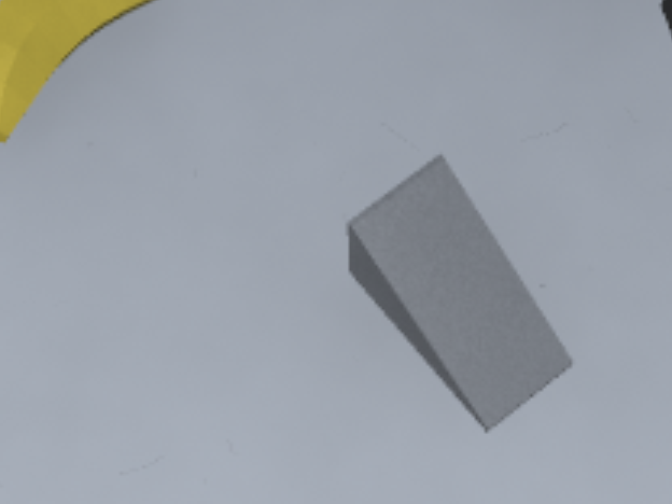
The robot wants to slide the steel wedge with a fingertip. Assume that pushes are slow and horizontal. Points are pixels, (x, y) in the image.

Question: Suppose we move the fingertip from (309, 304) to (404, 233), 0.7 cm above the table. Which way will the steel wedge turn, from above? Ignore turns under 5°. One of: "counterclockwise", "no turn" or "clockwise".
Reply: clockwise
